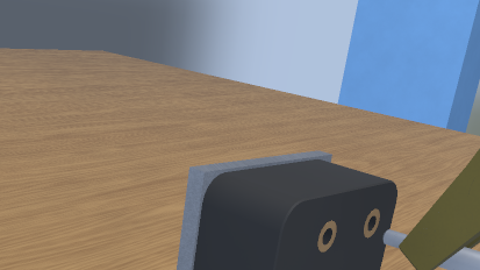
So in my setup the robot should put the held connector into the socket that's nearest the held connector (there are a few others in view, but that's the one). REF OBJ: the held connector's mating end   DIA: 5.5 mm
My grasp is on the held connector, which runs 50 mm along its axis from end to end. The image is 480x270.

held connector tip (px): (385, 236)
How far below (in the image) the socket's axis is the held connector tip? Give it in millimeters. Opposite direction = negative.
+2.7
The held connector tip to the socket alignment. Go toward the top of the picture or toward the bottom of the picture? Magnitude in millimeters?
2.7 mm up
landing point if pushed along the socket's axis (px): (370, 230)
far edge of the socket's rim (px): (375, 224)
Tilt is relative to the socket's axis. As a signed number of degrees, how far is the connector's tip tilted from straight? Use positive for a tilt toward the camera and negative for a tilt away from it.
-4°
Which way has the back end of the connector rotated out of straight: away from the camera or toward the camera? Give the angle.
Toward the camera, 4°
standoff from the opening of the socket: 6.4 mm
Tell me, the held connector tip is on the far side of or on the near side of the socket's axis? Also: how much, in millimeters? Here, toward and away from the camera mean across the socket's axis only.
0.9 mm to the far side
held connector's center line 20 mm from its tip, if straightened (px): (436, 253)
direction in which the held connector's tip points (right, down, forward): [-0.72, -0.32, 0.62]
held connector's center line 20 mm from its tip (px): (435, 252)
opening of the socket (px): (371, 223)
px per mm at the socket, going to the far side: 1.2
